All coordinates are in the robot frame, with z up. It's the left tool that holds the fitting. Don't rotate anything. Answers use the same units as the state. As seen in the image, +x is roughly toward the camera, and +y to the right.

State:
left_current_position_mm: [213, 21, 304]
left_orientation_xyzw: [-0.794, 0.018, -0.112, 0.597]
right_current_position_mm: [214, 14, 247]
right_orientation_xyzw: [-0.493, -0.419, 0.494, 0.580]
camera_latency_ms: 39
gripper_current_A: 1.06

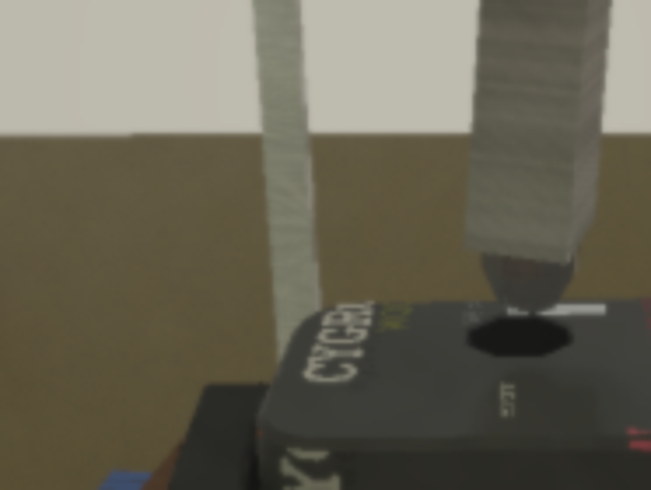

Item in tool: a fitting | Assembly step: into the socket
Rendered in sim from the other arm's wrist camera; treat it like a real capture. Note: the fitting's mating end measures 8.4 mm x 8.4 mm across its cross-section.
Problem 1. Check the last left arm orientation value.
[-0.794, 0.018, -0.112, 0.597]

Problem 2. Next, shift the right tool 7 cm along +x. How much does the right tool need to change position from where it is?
[70, 0, 0]

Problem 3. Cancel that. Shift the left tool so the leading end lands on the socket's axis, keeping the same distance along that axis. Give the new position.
[208, 21, 304]
